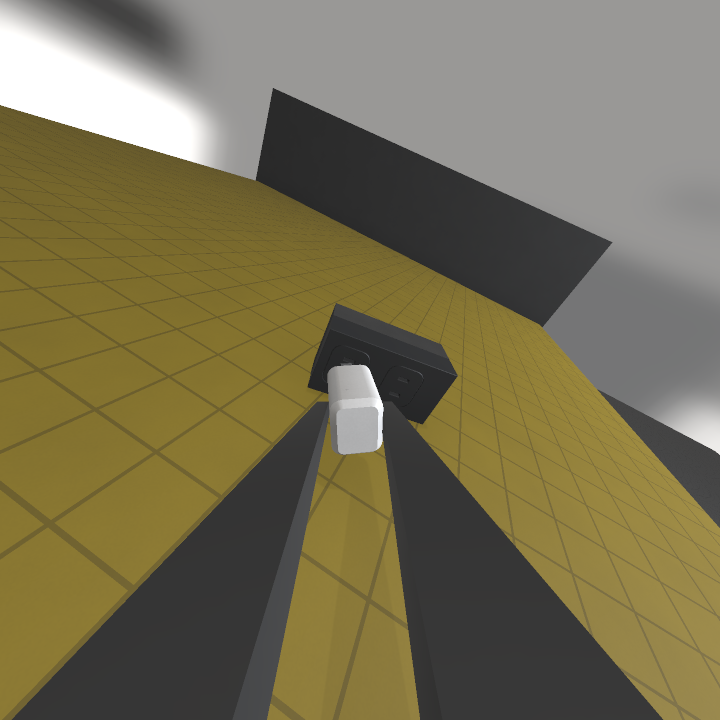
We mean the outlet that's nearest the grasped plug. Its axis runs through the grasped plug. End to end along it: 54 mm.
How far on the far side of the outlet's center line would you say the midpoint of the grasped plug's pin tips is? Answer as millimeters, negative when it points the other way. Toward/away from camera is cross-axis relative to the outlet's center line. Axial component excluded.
-1.8
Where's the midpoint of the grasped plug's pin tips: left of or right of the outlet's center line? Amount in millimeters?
0.5 mm right
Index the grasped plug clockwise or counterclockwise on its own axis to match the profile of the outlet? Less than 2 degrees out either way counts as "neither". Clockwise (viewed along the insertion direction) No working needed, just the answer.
clockwise
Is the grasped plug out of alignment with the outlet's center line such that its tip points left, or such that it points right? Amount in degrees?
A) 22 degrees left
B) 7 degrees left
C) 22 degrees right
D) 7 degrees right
B
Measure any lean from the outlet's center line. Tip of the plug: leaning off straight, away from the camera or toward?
Away
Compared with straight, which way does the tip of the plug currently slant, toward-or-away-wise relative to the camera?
Away from the camera
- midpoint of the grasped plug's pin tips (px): (346, 373)
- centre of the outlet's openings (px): (345, 368)
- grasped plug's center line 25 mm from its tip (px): (350, 395)
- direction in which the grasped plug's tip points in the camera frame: [-0.13, -0.40, 0.91]
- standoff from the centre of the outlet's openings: 8.3 mm
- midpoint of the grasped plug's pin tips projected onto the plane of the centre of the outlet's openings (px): (346, 366)
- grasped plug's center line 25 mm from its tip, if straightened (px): (344, 400)
